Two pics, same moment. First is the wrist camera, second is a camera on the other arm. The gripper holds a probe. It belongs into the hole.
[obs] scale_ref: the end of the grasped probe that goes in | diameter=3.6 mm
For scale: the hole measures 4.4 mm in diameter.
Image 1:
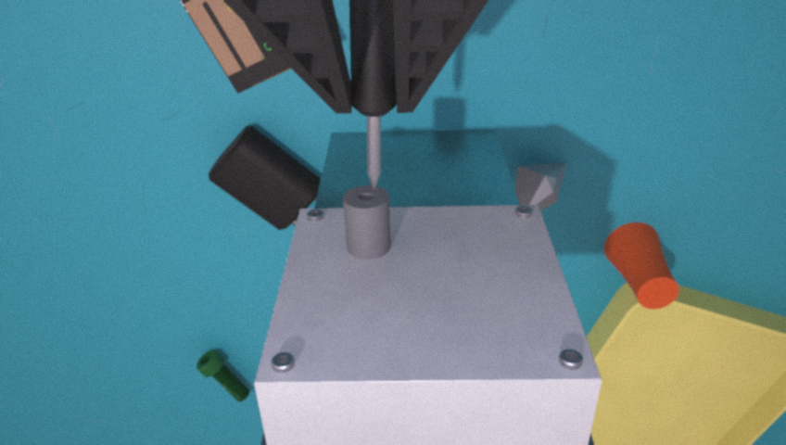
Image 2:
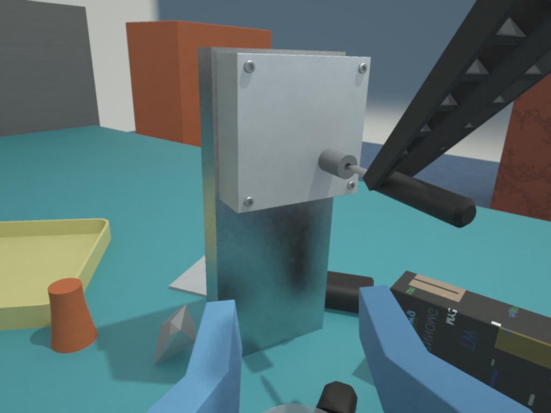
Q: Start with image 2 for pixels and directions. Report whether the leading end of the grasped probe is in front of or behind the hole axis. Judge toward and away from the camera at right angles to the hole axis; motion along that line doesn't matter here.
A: In front
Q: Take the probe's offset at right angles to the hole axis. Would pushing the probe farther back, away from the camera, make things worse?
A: No
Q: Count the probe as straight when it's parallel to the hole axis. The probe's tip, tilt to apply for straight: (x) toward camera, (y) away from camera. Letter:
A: x
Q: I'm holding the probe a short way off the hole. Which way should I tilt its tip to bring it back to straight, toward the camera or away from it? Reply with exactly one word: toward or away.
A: toward
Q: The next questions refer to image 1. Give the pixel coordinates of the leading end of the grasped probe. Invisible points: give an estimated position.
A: (373, 189)
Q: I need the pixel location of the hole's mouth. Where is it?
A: (365, 196)
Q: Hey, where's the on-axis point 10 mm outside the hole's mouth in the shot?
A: (364, 163)
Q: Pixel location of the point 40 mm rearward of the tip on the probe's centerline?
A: (373, 39)
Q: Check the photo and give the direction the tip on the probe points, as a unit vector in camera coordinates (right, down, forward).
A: [-0.02, 0.85, 0.53]
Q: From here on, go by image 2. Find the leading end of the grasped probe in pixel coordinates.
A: (348, 166)
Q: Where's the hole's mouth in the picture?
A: (347, 167)
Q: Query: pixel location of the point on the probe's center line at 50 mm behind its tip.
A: (426, 197)
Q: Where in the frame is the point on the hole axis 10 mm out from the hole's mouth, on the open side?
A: (360, 172)
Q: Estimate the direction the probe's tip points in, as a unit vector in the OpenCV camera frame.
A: [-0.46, -0.33, 0.83]
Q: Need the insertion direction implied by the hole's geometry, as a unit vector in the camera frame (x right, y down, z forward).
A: [-0.49, -0.32, 0.81]
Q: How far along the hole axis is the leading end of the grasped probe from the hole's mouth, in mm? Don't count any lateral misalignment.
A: 3.1 mm
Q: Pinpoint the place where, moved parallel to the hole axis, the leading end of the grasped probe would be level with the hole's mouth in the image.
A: (344, 164)
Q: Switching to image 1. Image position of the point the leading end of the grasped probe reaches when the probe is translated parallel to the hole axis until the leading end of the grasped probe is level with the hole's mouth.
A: (374, 199)
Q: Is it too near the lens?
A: Yes
